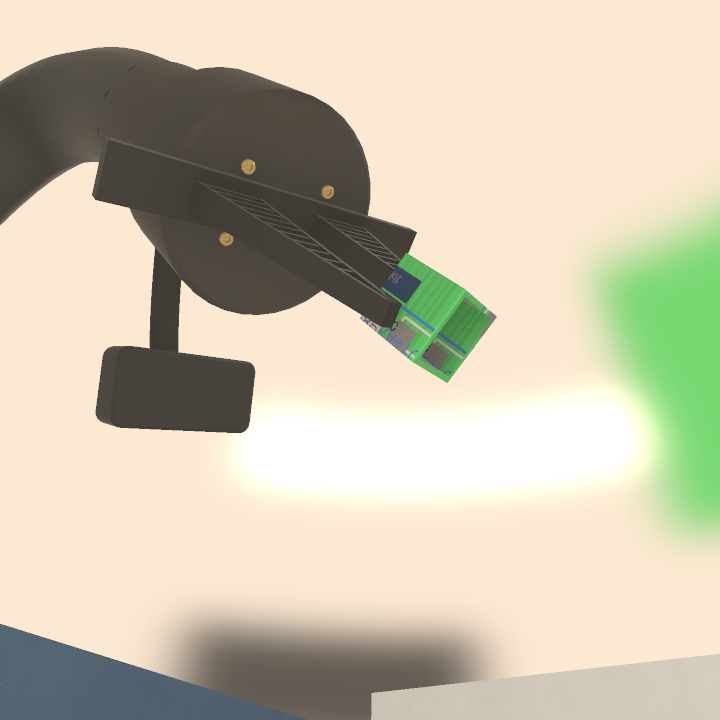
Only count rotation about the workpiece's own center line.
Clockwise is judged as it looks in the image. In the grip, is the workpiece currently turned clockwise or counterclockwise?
clockwise
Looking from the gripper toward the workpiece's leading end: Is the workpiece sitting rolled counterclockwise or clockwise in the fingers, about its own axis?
counterclockwise
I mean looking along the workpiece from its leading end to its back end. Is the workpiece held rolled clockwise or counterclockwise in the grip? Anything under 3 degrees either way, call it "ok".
clockwise
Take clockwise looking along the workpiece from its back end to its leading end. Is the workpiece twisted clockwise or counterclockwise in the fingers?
counterclockwise
